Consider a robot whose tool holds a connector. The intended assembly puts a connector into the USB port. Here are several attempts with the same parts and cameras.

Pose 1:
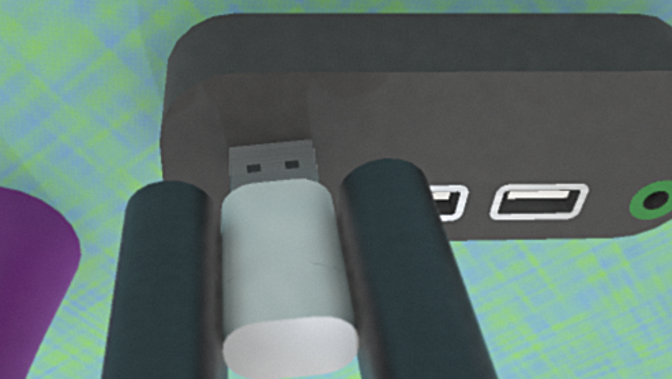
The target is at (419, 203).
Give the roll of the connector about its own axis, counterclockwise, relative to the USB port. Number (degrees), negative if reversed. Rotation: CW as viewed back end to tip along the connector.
6

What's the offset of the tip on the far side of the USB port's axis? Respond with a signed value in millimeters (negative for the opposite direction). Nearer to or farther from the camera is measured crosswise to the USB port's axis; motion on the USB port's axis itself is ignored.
-16.2

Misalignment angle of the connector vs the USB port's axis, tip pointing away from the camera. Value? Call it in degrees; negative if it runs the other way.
0

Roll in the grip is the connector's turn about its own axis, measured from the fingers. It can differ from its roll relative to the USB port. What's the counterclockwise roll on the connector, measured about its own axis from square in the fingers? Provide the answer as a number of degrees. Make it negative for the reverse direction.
0

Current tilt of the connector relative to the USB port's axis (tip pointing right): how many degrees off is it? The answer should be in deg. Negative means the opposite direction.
0

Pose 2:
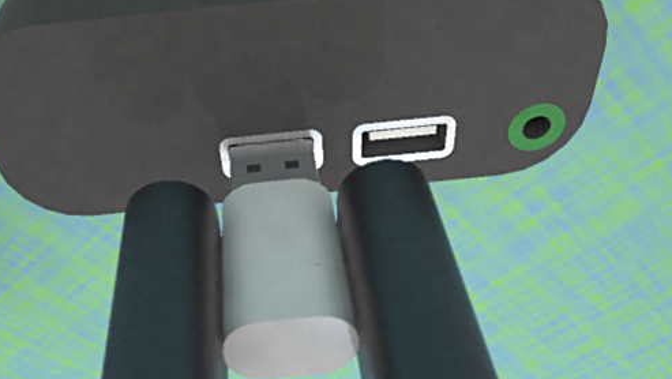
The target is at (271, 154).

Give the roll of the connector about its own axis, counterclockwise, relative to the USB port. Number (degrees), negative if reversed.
0

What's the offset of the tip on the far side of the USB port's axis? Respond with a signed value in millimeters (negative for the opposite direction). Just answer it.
0.0

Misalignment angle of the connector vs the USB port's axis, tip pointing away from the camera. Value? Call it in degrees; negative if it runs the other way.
0

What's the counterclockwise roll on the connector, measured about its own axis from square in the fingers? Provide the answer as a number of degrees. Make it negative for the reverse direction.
0

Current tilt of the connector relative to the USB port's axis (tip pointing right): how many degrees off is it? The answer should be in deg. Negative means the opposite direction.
0
